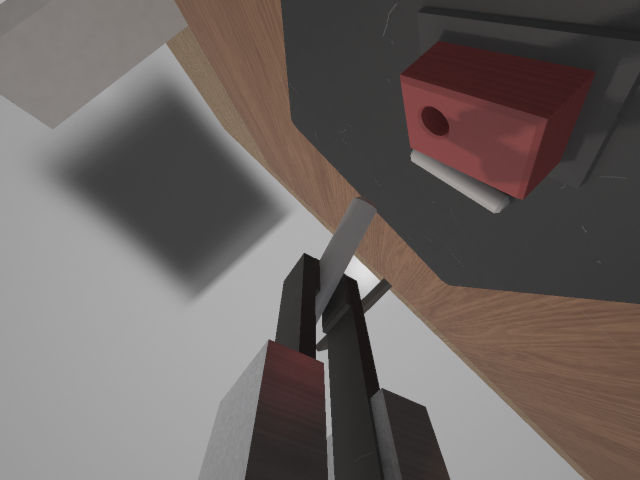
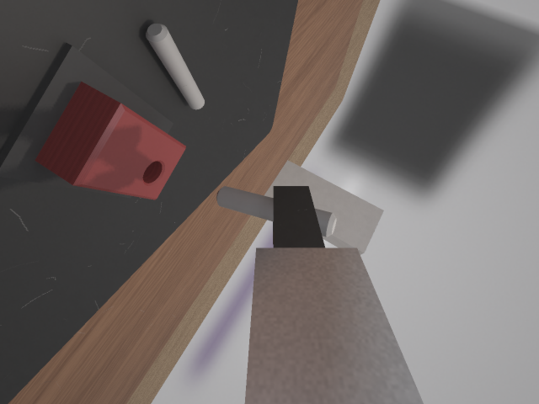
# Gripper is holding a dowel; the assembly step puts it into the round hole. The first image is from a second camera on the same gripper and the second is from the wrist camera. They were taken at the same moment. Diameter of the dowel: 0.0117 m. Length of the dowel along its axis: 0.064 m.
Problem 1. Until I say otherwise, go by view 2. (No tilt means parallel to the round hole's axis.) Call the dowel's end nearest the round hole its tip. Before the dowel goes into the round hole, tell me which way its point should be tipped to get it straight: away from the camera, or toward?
Toward
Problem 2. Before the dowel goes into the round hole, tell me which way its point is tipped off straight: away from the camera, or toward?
Away
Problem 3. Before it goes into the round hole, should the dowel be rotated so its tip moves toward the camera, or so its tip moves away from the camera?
It should be rotated so its tip moves toward the camera.
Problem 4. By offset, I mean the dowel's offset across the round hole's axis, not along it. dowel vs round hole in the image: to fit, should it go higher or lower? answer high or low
low
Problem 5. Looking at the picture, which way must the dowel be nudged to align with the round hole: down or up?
Down
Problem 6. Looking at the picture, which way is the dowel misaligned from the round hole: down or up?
Up
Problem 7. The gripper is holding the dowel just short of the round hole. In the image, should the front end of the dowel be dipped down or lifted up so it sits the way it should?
up
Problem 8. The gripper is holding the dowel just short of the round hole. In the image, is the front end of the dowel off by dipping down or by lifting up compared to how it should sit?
down
